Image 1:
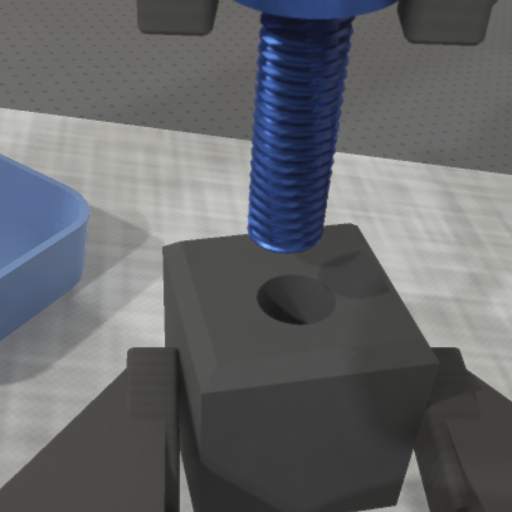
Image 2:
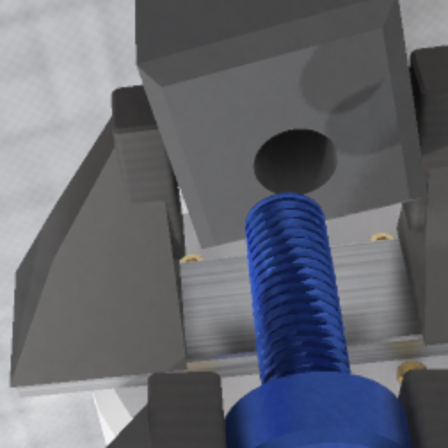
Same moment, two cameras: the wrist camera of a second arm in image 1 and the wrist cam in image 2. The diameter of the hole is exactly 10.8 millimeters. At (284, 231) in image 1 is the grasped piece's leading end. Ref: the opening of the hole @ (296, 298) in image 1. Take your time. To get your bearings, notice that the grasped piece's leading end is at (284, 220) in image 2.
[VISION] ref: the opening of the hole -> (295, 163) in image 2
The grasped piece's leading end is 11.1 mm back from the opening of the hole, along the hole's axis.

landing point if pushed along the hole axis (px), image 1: (277, 298)
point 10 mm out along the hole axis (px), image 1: (303, 239)
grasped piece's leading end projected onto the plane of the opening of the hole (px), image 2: (275, 164)
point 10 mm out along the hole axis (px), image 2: (304, 214)
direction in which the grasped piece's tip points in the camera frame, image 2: [0.01, -0.77, 0.64]
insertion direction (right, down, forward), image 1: [0.01, 0.74, 0.67]
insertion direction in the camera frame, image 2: [0.01, -0.74, 0.67]

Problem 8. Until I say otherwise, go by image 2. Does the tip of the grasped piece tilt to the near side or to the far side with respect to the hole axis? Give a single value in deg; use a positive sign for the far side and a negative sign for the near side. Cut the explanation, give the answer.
-2

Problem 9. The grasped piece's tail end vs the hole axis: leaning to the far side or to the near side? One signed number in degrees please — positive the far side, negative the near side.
2

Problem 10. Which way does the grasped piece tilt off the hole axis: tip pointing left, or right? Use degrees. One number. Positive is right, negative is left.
0

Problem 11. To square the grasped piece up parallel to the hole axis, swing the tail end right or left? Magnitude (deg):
0 degrees
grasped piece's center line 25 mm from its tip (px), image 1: (304, 42)
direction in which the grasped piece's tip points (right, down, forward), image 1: [0.02, 0.71, 0.70]
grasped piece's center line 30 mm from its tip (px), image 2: (310, 417)
